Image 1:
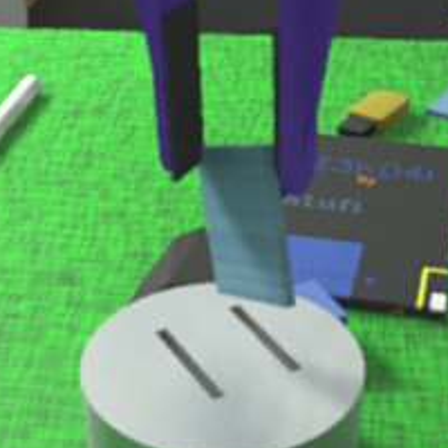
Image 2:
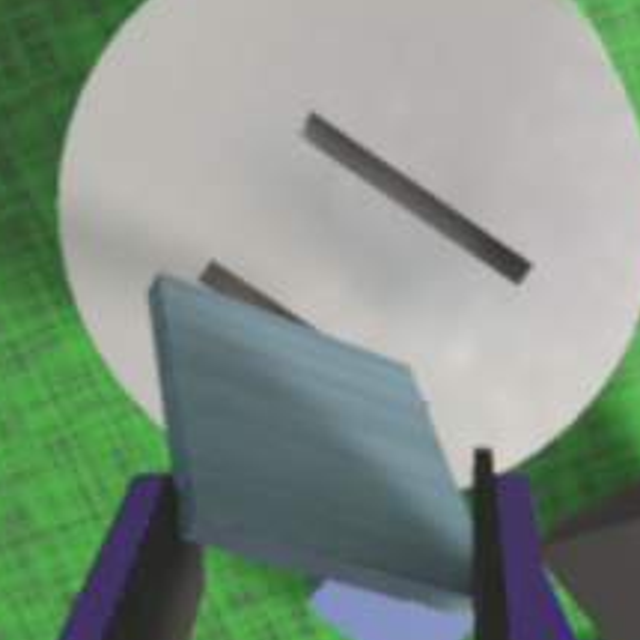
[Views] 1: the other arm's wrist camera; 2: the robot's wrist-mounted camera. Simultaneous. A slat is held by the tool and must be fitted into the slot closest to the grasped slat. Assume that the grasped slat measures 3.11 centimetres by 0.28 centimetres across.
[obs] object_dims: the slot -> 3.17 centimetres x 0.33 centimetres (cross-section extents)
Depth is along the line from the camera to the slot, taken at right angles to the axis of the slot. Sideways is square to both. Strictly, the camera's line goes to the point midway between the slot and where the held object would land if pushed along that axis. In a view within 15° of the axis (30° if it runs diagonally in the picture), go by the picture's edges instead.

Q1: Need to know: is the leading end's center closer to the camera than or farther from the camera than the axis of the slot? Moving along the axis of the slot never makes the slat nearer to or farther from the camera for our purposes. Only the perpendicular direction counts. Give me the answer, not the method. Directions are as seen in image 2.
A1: Closer
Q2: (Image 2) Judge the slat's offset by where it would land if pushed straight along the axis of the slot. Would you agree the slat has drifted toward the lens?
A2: Yes
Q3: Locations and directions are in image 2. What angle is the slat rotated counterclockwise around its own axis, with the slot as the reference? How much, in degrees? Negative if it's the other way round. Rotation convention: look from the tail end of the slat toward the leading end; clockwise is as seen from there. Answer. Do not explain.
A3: 4
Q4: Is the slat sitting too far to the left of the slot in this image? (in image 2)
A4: Yes
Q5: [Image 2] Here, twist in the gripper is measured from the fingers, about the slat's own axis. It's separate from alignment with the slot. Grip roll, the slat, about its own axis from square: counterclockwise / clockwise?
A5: Clockwise
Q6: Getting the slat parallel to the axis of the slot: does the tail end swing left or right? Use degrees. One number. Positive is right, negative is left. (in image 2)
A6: -22
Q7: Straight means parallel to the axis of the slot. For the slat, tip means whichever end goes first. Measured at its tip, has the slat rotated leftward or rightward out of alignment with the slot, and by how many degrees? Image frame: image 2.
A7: Leftward, 22°
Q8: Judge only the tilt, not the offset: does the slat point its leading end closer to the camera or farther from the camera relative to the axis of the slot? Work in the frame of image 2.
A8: Closer
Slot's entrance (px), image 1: [263, 337]
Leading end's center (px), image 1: [255, 299]
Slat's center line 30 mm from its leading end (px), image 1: [236, 176]
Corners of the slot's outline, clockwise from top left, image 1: [228, 308], [238, 304], [302, 368], [291, 372]
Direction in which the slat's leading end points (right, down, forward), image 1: [0.15, 0.95, 0.27]
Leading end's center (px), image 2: [284, 329]
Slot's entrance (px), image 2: [314, 342]
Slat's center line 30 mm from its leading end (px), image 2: [335, 516]
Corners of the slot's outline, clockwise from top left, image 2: [211, 258], [429, 404], [413, 424], [196, 280]
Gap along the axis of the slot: 16.7 mm
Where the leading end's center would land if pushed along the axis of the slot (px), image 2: [306, 282]
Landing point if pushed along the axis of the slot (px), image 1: [254, 354]
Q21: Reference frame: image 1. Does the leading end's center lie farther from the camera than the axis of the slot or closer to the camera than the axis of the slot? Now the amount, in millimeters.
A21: Closer, 7.3 mm
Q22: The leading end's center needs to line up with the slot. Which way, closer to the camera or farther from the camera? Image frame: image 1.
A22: Farther
